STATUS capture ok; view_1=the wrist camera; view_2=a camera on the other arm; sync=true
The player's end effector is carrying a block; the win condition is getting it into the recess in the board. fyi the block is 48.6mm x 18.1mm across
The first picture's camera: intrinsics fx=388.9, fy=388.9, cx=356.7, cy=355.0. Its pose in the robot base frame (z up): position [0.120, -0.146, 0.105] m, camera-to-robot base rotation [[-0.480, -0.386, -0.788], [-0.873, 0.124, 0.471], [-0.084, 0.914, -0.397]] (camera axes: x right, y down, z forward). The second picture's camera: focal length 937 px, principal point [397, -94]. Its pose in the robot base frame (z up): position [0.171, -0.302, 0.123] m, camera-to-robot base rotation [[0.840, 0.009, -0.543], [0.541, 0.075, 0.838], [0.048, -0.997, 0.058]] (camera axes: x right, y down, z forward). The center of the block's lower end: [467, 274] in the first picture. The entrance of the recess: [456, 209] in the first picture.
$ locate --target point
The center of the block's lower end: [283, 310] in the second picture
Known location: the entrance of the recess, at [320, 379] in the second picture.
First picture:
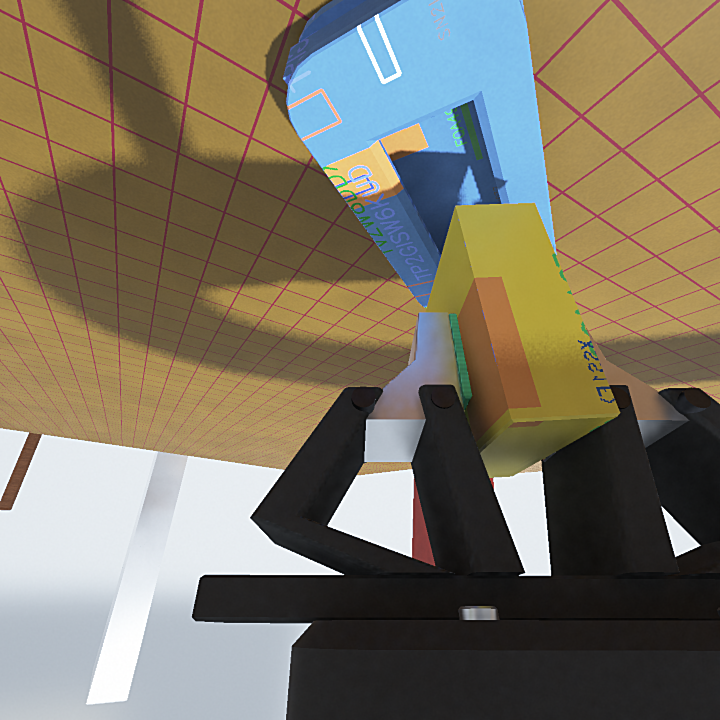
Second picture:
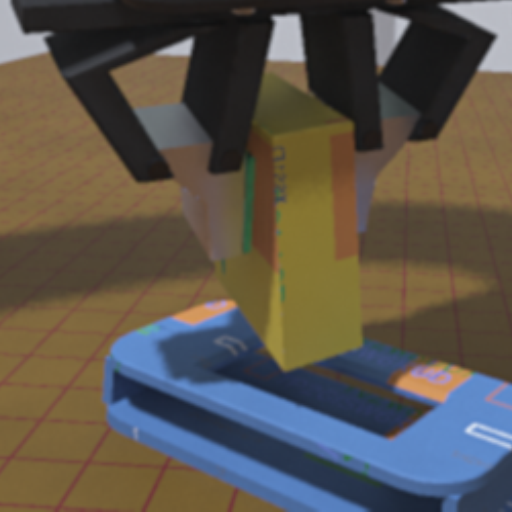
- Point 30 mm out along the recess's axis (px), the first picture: [459, 307]
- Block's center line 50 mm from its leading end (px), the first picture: [512, 452]
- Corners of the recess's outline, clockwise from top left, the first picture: [377, 144], [473, 104], [515, 256], [446, 272]
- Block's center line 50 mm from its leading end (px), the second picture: [272, 103]
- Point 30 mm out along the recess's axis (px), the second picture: [327, 245]
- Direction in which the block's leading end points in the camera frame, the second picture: [0.04, 1.00, 0.09]
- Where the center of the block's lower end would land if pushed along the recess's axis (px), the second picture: [280, 363]
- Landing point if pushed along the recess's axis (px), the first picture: [465, 239]
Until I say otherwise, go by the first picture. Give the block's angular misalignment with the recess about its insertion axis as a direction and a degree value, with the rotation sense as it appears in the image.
clockwise 29 deg
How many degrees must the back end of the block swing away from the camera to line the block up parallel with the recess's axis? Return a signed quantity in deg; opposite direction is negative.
3
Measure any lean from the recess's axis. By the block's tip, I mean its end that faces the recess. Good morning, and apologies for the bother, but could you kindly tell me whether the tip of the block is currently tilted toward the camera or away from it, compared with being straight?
Away
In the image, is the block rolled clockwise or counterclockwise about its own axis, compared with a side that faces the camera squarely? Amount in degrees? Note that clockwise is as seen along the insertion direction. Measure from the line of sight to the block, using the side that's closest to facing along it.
Clockwise, 23 degrees
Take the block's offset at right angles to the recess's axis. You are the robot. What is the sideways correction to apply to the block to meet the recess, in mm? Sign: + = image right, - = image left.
-2.2 mm
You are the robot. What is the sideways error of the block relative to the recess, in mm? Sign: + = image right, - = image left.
+2.2 mm
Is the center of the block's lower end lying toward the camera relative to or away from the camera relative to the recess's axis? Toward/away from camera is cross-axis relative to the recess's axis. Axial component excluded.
Away
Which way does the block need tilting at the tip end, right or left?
Right
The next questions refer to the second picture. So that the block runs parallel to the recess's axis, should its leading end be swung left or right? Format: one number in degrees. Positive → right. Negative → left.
-6
